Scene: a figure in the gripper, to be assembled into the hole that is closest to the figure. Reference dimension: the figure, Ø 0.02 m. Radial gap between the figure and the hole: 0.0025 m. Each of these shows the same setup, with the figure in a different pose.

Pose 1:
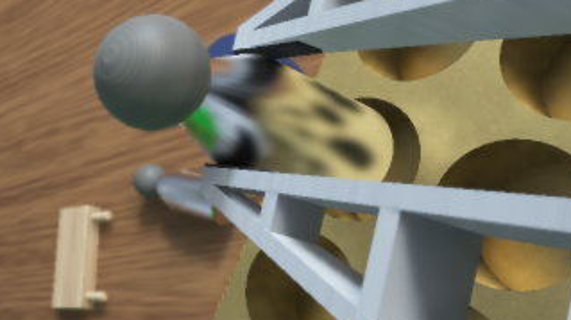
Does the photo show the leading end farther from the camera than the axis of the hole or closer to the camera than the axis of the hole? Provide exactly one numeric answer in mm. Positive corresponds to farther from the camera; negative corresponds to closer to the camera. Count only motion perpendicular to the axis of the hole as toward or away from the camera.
0
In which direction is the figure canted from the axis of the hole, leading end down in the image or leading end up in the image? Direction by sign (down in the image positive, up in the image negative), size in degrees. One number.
0.0
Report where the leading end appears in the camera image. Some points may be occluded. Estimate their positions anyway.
(343, 153)

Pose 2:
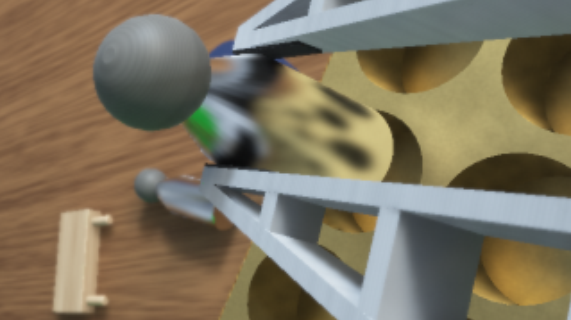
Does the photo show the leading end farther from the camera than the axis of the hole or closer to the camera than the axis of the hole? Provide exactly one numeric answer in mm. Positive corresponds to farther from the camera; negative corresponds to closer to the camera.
1
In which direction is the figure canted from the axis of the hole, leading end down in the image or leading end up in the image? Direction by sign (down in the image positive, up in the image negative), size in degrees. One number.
0.0
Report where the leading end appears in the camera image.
(343, 153)

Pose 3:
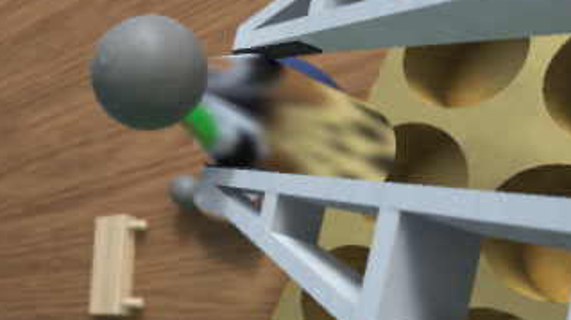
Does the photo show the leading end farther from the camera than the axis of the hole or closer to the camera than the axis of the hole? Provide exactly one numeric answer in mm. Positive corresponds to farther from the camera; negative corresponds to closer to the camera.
-2
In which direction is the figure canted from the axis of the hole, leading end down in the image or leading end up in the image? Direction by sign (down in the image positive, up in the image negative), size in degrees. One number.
-0.1
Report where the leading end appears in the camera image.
(346, 153)
